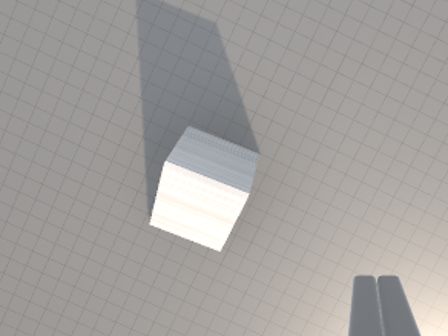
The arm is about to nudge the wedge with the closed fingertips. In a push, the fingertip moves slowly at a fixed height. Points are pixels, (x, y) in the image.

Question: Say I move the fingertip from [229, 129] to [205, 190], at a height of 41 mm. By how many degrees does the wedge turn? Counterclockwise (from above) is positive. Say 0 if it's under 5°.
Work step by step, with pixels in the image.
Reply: In the image, it goes mostly down.
The center of mass is at [204, 187]. Projected to the push's height, it's at [194, 209].
The push's line passes through the center of mass.
Pushing down, through the center of mass, slides it with almost no turn.
Answer: 0
